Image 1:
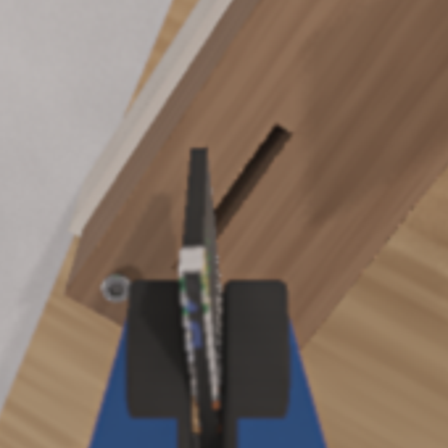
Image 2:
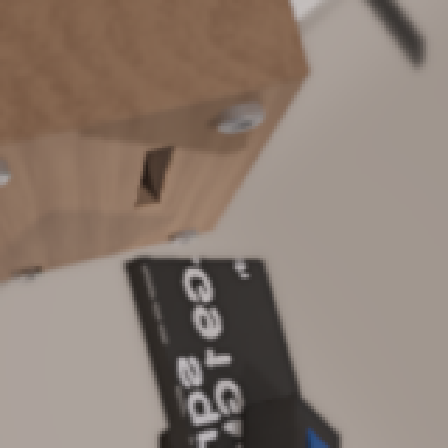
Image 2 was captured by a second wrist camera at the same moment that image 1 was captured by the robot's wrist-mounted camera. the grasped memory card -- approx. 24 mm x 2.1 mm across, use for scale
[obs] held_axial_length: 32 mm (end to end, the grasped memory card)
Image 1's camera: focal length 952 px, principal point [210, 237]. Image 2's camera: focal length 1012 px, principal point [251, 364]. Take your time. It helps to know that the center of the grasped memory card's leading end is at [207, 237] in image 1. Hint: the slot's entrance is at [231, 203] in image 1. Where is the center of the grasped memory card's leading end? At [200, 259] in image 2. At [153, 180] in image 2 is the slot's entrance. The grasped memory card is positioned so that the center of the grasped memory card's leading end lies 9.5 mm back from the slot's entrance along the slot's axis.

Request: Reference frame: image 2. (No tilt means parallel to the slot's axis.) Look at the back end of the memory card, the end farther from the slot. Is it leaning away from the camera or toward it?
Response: Toward it
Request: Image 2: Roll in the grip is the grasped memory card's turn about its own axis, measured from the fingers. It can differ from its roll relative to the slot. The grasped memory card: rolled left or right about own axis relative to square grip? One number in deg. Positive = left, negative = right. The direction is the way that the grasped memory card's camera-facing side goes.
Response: +5
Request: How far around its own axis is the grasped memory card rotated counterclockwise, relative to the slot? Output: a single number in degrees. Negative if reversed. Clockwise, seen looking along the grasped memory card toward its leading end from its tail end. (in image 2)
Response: +38
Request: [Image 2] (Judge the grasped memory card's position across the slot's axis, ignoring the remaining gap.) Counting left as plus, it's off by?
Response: -2.5 mm
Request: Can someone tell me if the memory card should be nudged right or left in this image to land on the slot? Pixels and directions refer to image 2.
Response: It should be nudged left.
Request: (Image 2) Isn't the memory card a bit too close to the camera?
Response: Yes
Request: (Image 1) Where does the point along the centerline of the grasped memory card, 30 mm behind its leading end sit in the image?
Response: [203, 369]
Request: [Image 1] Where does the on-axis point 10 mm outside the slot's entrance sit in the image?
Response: [234, 231]
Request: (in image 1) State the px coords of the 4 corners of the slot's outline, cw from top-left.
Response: [276, 123], [293, 134], [190, 277], [173, 267]
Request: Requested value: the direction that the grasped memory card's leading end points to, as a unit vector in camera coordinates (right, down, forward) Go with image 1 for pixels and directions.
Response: [0.01, -0.42, 0.91]
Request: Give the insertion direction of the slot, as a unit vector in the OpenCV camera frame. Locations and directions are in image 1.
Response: [-0.01, -0.39, 0.92]
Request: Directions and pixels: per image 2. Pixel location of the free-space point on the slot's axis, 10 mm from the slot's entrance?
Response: [178, 273]
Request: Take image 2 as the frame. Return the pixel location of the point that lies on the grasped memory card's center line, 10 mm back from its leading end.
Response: [226, 354]
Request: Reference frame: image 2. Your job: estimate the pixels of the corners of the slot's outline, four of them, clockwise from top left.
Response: [146, 151], [175, 145], [158, 203], [135, 208]
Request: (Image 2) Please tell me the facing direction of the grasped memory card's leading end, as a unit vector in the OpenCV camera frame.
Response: [-0.27, -0.96, 0.06]
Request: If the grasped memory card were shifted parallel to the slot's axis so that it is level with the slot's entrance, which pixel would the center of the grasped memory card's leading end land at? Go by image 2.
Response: [175, 169]
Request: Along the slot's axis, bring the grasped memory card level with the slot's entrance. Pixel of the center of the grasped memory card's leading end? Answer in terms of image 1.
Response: [207, 209]
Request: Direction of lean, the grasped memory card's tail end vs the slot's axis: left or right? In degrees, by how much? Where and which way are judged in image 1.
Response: Left, 1°
